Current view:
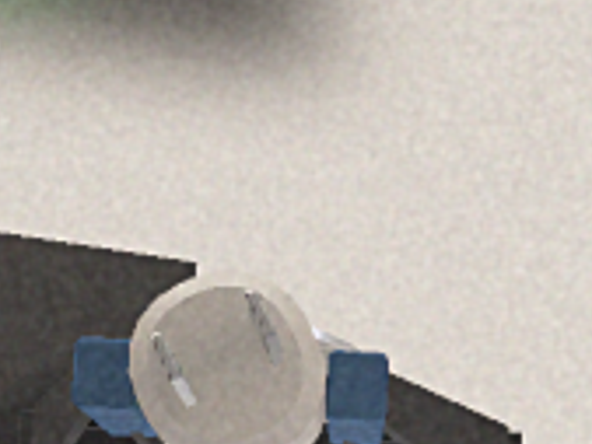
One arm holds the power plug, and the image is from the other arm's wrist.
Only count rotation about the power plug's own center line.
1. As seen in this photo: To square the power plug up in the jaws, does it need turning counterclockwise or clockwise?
Clockwise

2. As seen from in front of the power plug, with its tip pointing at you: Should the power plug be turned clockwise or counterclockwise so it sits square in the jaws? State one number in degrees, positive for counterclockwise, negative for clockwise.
-28
